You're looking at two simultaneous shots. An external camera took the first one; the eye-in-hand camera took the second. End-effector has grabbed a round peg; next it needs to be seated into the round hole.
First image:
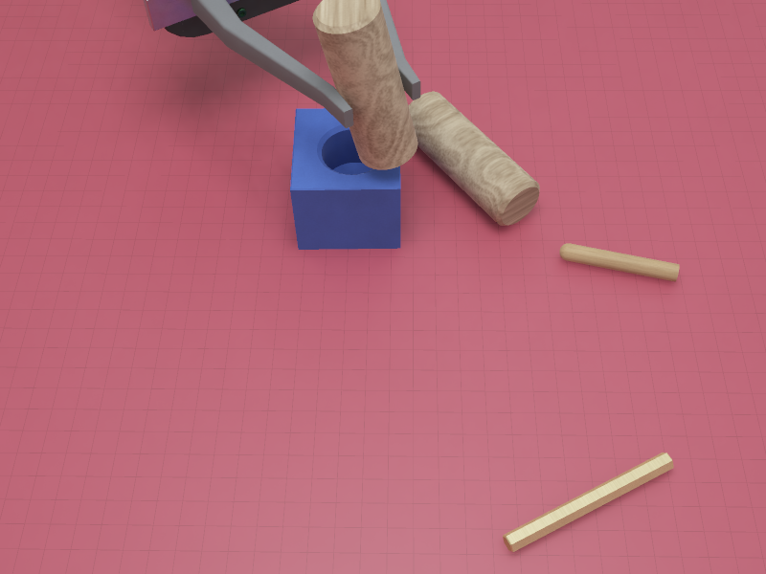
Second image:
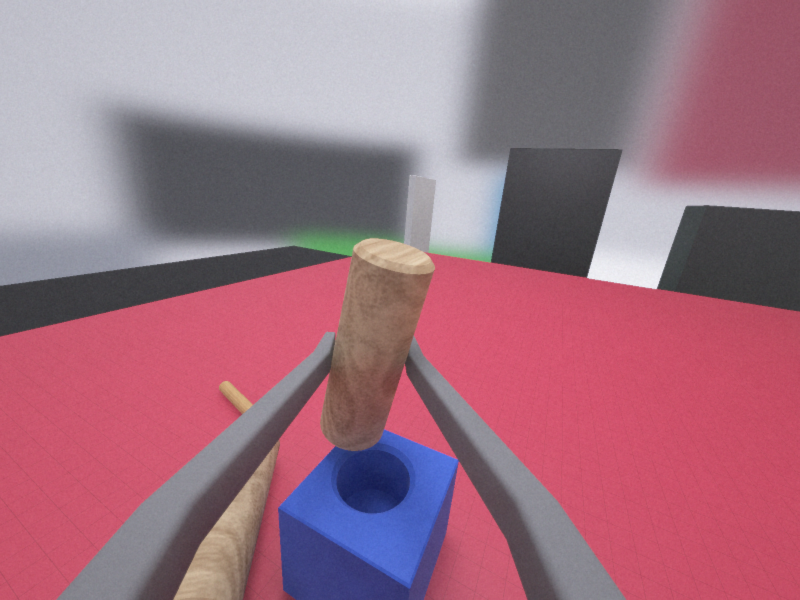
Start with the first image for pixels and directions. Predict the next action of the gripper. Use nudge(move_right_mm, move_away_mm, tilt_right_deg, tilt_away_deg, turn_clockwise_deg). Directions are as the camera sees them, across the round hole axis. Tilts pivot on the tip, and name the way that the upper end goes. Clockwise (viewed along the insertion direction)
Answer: nudge(-16.8, 10.1, 12, -2, 0)
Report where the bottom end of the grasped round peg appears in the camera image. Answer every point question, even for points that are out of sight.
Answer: (388, 150)
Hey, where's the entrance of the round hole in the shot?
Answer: (352, 148)
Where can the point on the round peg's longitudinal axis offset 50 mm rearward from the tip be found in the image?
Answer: (363, 66)
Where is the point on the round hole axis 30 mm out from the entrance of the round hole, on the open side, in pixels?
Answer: (349, 101)
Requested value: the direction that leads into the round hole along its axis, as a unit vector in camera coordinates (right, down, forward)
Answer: [0.02, 0.59, 0.81]
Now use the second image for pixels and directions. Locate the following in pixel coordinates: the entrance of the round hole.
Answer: (373, 474)
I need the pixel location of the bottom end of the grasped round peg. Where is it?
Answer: (351, 426)
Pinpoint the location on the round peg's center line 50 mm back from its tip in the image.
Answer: (376, 329)
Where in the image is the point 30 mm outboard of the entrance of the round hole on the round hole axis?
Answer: (378, 410)
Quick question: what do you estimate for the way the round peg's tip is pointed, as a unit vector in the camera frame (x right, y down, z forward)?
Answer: [-0.24, 0.88, 0.41]
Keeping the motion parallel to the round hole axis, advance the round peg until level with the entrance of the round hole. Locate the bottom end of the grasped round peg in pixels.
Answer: (351, 442)
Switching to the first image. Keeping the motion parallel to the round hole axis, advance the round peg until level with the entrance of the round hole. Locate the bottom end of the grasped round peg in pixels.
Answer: (389, 163)
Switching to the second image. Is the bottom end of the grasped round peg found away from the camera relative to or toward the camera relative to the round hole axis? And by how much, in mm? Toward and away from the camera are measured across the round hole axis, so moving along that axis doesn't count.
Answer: Away, 17 mm
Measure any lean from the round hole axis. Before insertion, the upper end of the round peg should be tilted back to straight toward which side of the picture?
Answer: Left
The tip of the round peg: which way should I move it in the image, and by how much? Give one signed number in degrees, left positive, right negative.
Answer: -9.2°
